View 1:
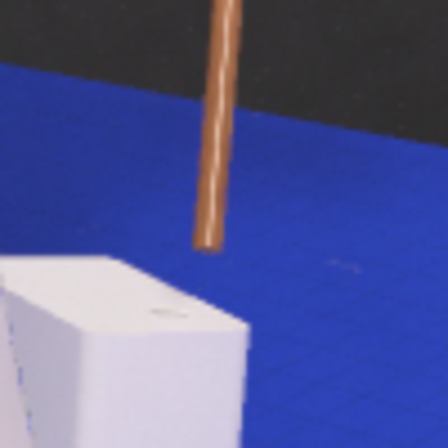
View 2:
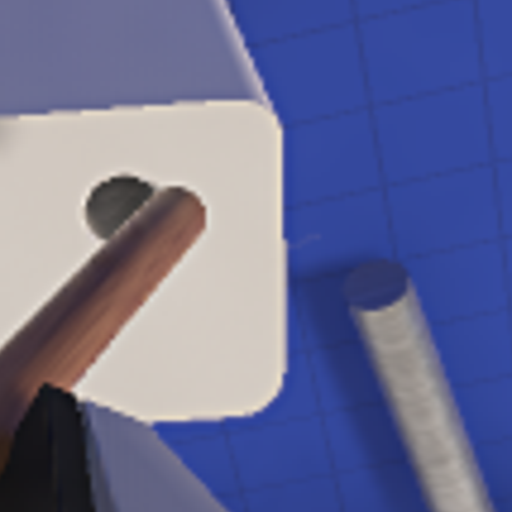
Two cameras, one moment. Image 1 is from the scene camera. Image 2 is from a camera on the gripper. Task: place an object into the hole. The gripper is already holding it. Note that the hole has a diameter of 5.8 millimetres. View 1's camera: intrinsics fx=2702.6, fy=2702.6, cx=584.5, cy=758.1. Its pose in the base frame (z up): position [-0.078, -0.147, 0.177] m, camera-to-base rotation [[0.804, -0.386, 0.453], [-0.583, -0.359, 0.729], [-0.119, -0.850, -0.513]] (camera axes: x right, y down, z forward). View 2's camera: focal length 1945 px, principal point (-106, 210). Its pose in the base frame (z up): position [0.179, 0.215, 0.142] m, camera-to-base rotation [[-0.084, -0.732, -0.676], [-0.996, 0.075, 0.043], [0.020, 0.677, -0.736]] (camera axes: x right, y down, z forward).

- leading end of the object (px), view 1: (207, 249)
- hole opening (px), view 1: (168, 311)
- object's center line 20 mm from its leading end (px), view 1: (218, 115)
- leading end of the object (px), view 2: (175, 216)
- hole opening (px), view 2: (123, 212)
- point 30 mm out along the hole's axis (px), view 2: (172, 424)
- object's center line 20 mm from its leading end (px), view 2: (100, 298)
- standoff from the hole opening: 10 mm
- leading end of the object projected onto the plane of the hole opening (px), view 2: (159, 159)
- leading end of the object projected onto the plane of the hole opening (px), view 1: (202, 315)
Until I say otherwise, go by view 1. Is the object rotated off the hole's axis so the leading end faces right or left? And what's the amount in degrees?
left, 1°
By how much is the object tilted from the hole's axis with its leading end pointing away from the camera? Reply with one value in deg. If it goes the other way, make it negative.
-23
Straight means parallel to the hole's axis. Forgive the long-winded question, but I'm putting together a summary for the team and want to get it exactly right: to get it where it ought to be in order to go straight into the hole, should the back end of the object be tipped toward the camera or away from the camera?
Toward
